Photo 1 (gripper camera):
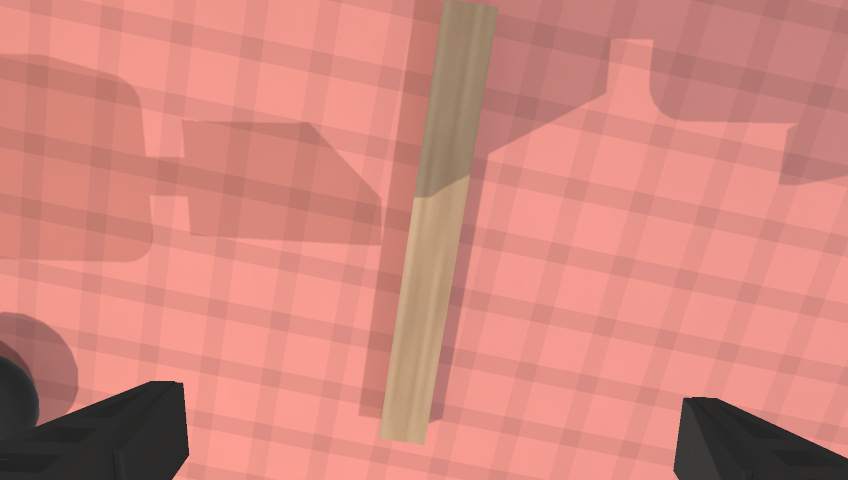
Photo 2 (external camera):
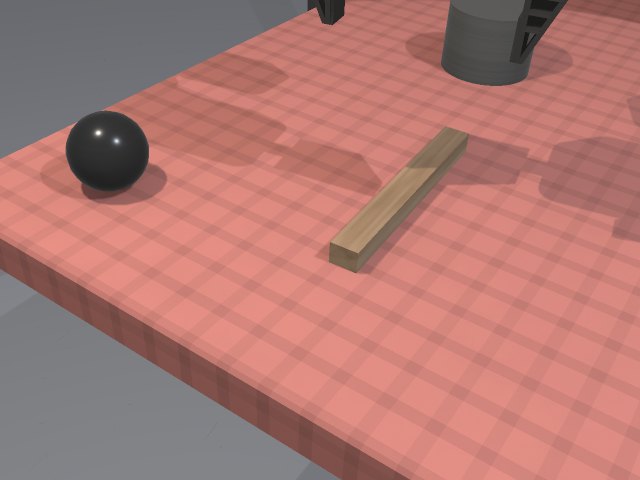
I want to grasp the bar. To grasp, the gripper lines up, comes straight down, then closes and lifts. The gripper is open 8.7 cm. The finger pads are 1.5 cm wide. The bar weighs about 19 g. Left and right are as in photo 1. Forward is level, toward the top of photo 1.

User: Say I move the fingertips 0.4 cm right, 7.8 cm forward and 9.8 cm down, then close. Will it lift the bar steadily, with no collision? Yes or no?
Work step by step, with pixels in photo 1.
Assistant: Open fingertips: (306, 23) and (589, 28)
Their height above the table: 0.4 cm
Way in: clear.
The fingers overlap it by 0.9 cm from their tips.
Width at the pads: 1.7 cm
Once gripped, the pads press on it head-on.
Weight: about 19 g
Center of mass: (433, 237), 6.8 cm horizontally from the middle of where it's gripped
The pads can hold that.
Answer: Yes
